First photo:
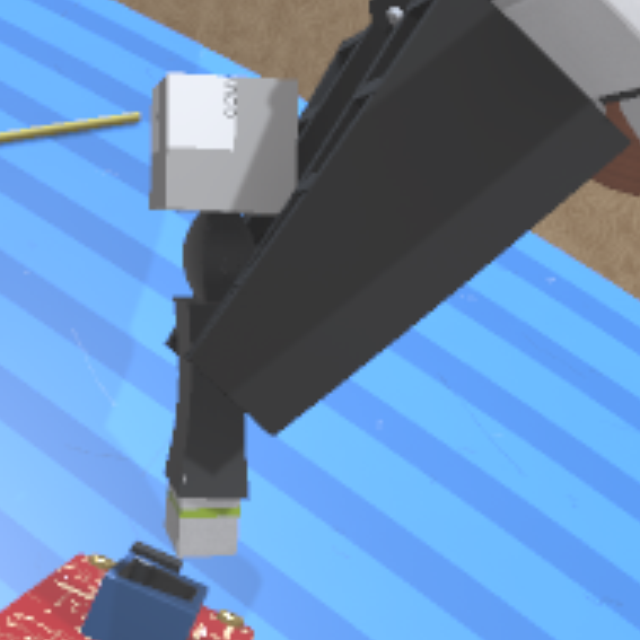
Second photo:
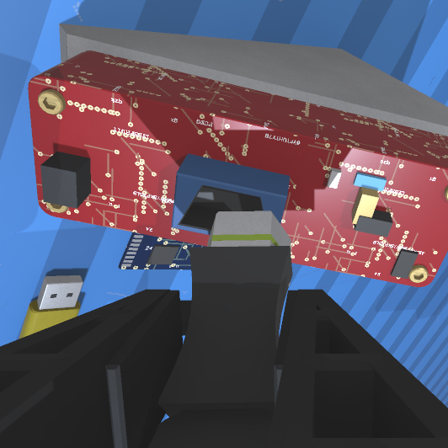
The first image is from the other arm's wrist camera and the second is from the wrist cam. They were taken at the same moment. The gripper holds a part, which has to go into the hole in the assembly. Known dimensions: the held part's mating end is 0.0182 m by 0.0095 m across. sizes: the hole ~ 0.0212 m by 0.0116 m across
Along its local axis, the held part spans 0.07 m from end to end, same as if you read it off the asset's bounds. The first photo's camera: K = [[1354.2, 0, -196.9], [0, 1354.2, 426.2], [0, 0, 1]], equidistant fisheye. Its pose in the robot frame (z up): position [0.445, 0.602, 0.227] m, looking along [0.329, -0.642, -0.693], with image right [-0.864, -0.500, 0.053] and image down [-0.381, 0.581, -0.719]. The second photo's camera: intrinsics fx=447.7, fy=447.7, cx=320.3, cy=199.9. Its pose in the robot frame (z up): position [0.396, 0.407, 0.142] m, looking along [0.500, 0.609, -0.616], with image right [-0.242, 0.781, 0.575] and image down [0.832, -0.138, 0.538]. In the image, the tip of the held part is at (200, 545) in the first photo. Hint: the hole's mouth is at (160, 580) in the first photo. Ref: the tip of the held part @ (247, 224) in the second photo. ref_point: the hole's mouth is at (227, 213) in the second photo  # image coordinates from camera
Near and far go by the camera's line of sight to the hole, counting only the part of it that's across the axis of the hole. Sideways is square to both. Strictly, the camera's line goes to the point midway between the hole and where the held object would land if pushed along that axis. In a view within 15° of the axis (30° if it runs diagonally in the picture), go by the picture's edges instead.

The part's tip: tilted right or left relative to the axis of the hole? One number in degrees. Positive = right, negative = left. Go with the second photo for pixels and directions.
-7

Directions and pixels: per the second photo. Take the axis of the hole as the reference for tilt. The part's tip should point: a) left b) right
b

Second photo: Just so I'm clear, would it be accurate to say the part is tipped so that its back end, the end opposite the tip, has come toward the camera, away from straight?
No

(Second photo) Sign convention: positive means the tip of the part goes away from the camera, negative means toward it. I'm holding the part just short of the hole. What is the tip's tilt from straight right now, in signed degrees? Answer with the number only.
-18

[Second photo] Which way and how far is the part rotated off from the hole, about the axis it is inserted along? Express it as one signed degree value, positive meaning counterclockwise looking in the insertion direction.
+14°

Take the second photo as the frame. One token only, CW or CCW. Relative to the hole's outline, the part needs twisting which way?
CW

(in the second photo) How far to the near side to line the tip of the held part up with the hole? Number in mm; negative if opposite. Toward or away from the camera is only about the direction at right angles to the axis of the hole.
-4.3

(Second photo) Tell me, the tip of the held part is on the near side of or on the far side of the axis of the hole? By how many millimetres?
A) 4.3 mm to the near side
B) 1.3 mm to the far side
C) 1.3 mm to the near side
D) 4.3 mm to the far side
A
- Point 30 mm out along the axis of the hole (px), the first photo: (233, 405)
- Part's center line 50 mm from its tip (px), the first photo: (218, 217)
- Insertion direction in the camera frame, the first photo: [-0.34, 0.92, 0.18]
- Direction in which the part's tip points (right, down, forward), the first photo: [-0.02, 0.99, 0.15]
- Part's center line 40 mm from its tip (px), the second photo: (224, 430)
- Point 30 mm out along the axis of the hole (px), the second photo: (197, 305)
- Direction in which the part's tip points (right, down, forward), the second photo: [-0.02, -0.77, 0.64]
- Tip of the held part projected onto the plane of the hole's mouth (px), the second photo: (252, 203)
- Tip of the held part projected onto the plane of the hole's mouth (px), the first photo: (179, 595)
